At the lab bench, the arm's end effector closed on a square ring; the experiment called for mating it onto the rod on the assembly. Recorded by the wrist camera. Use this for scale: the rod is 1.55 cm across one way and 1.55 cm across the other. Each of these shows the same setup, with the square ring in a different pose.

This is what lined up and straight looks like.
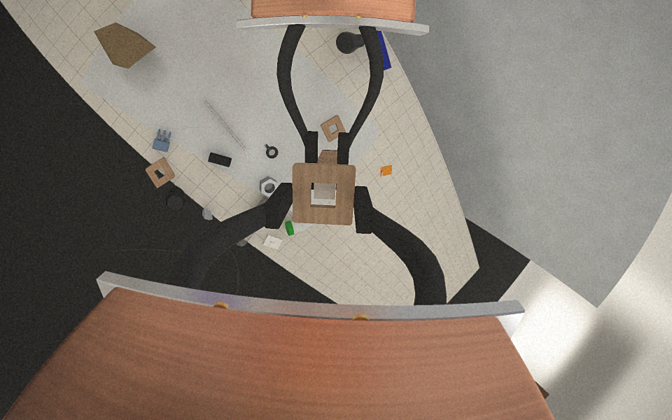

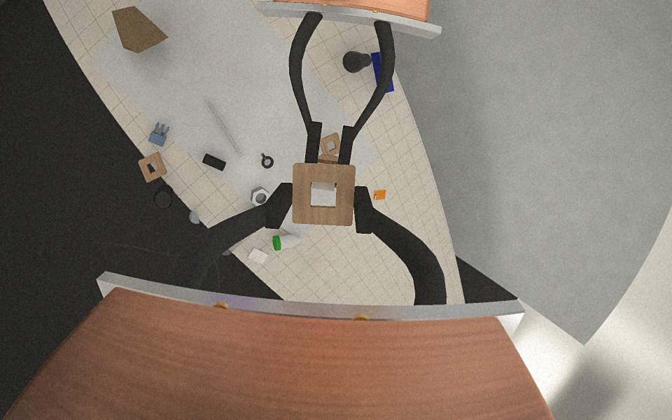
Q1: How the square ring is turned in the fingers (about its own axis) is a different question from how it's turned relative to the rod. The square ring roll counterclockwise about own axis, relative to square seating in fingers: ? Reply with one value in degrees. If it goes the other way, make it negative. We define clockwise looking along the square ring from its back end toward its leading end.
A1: 0

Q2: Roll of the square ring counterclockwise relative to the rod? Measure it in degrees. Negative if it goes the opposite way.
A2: 5

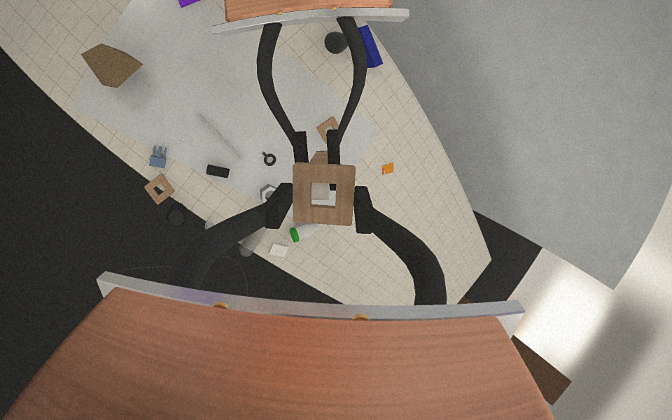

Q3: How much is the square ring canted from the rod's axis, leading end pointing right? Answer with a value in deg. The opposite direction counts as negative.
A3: 3

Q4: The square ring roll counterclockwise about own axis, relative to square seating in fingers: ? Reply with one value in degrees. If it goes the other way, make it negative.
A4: 0

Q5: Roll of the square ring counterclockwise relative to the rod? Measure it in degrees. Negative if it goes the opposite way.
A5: -5

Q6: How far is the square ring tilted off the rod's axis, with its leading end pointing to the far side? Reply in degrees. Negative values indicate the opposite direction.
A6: -1

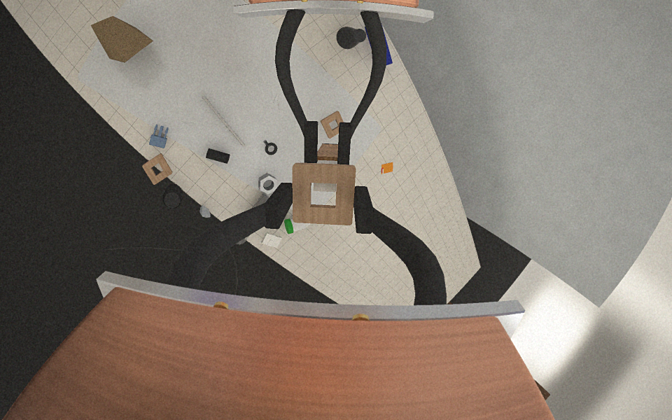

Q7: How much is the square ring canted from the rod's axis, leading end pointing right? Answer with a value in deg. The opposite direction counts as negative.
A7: 0

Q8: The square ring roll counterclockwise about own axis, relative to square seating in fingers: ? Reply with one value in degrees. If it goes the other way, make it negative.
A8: 0

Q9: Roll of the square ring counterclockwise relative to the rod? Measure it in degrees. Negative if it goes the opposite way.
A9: 0

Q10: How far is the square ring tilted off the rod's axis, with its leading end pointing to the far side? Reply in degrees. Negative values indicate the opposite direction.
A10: 0
